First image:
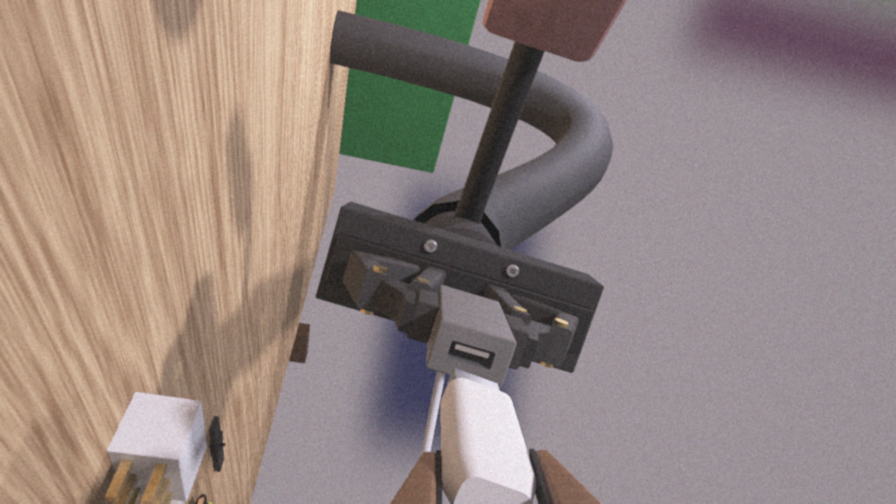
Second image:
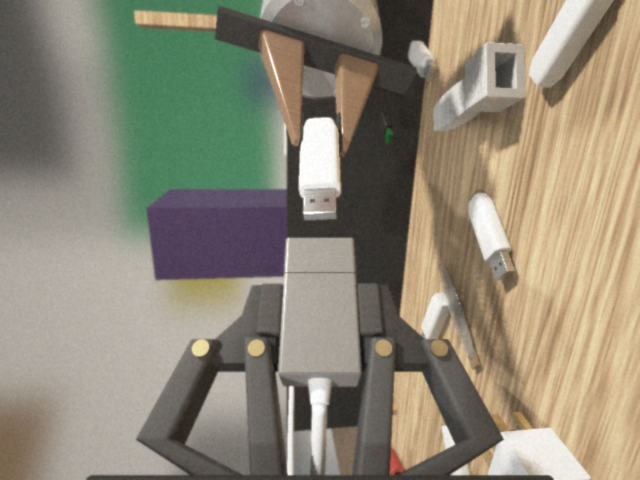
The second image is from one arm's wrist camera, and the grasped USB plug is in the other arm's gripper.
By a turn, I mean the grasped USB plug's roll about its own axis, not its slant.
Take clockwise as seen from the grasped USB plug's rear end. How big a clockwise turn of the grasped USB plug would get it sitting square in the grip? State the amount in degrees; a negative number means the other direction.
-22
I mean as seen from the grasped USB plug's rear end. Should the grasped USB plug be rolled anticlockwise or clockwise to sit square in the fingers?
Anticlockwise
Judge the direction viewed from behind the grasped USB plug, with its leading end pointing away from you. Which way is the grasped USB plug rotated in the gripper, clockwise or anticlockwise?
Clockwise
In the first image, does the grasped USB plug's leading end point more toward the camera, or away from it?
Away
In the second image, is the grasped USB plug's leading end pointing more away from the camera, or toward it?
Toward
